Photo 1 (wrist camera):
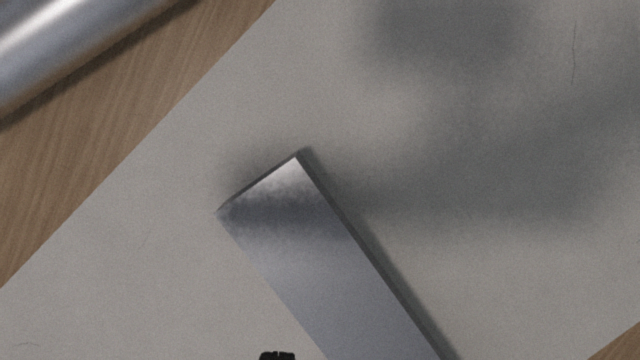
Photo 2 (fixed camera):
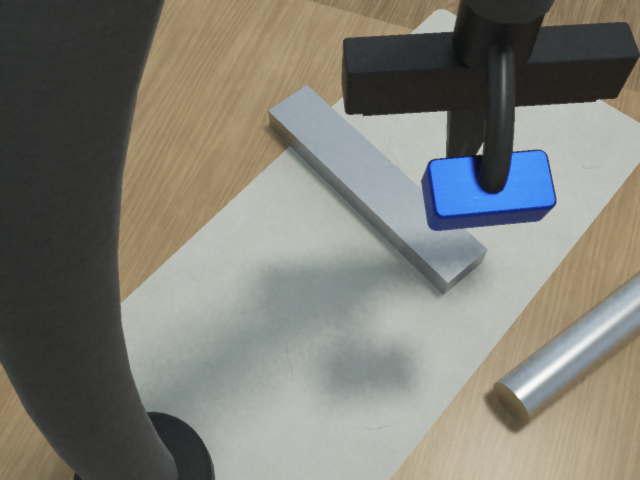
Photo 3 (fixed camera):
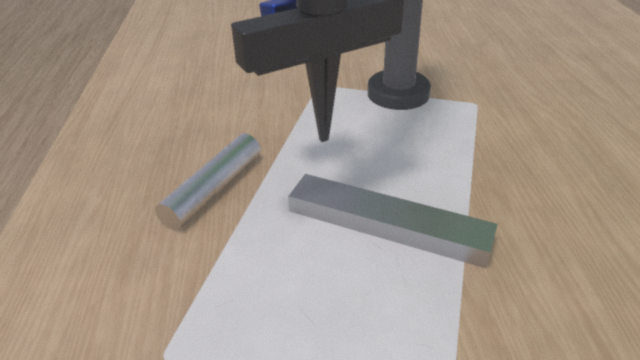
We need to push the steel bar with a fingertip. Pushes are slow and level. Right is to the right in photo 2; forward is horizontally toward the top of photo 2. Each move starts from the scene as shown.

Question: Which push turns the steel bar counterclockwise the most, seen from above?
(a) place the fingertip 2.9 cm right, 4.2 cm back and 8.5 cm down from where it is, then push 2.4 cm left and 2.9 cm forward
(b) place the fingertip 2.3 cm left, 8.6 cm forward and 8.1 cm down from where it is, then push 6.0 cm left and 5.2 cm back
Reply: (b)
